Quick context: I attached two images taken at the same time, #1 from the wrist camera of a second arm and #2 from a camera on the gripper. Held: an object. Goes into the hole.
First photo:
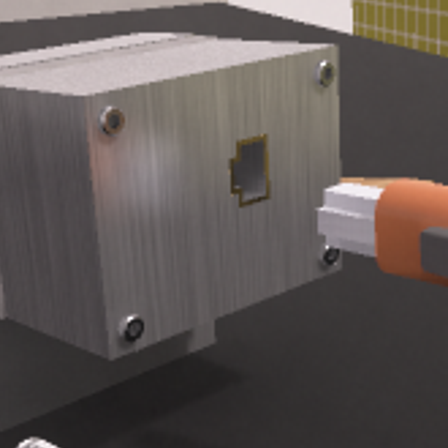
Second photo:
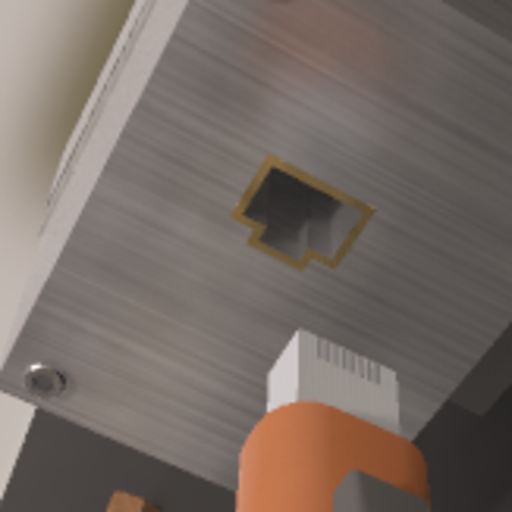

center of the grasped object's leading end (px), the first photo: (334, 214)
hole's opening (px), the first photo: (253, 170)
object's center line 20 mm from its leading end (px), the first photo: (415, 230)
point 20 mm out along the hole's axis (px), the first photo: (321, 182)
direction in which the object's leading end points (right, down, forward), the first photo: [-0.67, -0.22, 0.71]
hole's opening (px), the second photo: (302, 213)
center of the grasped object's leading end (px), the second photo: (332, 371)
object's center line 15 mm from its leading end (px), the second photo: (333, 462)
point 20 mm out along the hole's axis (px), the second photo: (300, 306)
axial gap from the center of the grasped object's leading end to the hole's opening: 0.0253 m
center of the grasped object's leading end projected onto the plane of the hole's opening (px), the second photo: (331, 247)
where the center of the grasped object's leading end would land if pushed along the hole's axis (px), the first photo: (247, 196)
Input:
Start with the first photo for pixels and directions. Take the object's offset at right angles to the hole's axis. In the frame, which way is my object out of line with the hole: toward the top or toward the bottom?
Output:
bottom
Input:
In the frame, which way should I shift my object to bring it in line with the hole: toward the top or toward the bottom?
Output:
top
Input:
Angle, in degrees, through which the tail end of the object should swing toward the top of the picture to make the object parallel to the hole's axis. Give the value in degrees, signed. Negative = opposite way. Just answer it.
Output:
0
